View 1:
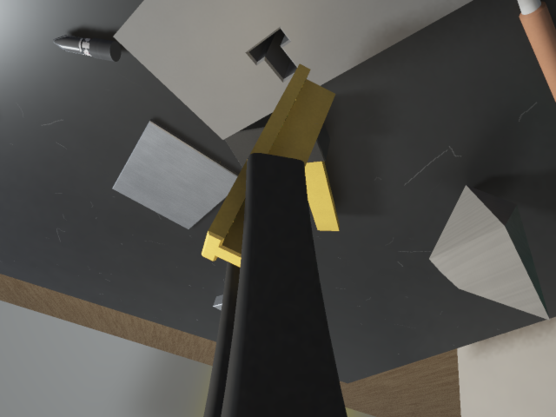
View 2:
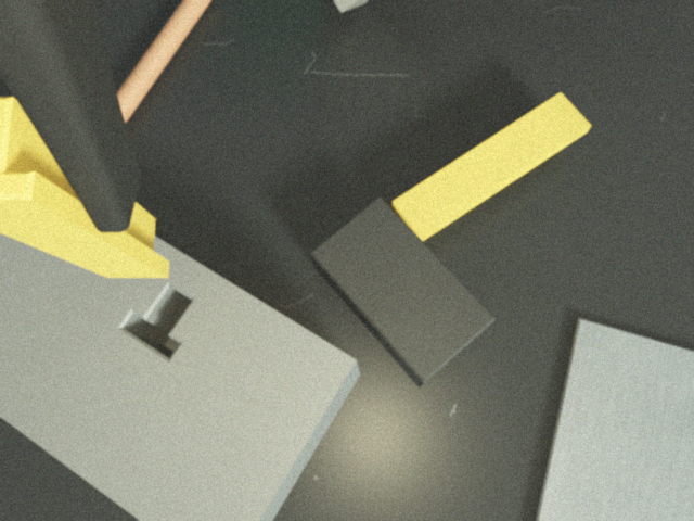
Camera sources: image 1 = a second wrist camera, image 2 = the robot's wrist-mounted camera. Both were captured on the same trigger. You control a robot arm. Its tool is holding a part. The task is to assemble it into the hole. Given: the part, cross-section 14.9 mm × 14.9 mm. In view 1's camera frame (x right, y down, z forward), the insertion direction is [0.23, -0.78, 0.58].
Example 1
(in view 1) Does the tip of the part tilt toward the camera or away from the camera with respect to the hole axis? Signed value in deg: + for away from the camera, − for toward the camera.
-4
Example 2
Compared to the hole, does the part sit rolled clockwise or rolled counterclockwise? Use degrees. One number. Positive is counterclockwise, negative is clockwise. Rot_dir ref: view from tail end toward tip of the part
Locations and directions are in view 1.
32
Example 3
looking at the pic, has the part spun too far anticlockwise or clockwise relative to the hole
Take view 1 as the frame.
anticlockwise
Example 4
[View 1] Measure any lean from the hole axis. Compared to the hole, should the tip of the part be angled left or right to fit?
Left.
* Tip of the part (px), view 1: (312, 90)
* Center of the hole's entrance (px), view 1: (277, 59)
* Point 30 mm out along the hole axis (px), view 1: (255, 111)
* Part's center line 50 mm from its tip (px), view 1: (258, 203)
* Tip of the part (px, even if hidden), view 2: (140, 248)
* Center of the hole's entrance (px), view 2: (162, 317)
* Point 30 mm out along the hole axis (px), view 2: (113, 289)
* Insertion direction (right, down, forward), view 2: [0.06, 0.29, 0.96]
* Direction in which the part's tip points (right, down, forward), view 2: [-0.01, 0.19, 0.98]
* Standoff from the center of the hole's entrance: 12.1 mm
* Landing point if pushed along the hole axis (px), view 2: (157, 262)
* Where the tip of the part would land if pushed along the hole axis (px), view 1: (318, 70)
